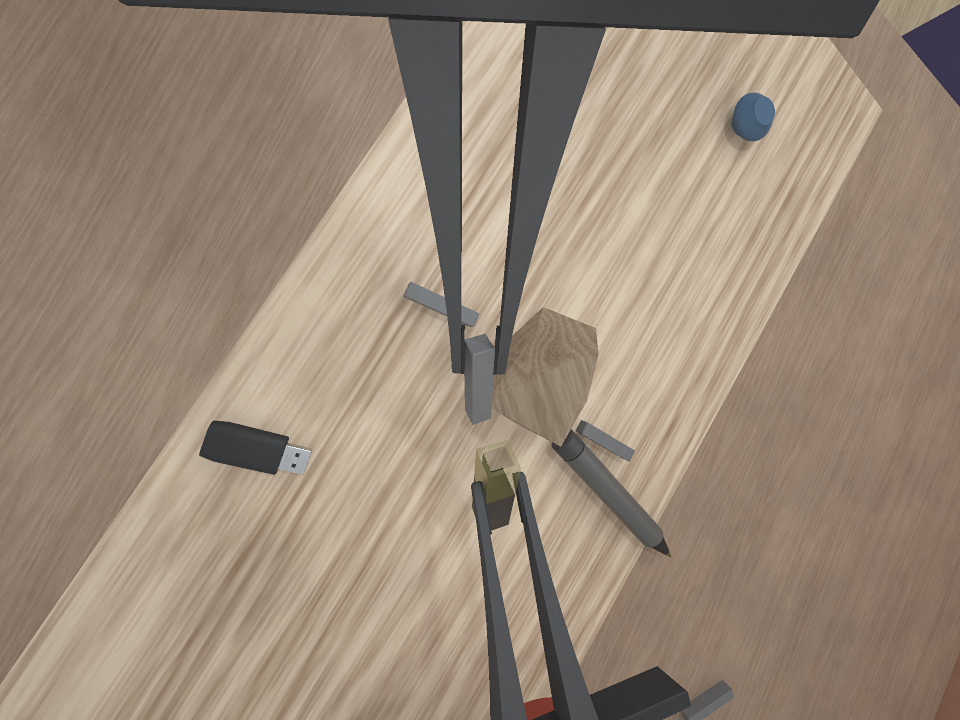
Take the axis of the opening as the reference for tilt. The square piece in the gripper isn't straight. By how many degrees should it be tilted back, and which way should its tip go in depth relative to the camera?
4°, tip toward the camera

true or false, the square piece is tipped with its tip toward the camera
false

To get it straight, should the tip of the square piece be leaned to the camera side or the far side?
Lean it 4° to the camera side.

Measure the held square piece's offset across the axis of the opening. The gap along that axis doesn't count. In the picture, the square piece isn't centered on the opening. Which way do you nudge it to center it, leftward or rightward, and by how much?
Rightward, 9.4 mm

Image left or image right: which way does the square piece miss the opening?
Image left

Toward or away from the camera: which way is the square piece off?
Away from the camera

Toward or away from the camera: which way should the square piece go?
Toward the camera

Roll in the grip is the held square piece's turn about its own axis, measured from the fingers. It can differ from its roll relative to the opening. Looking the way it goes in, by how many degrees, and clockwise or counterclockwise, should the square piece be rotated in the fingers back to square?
It should be rotated 24° clockwise back to square.
